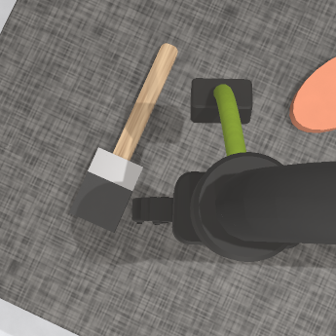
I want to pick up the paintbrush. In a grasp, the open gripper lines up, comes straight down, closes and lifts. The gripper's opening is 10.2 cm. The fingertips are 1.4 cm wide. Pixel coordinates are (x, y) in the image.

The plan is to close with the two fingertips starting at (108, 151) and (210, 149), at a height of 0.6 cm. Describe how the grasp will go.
A finger hits the paintbrush on the way in.
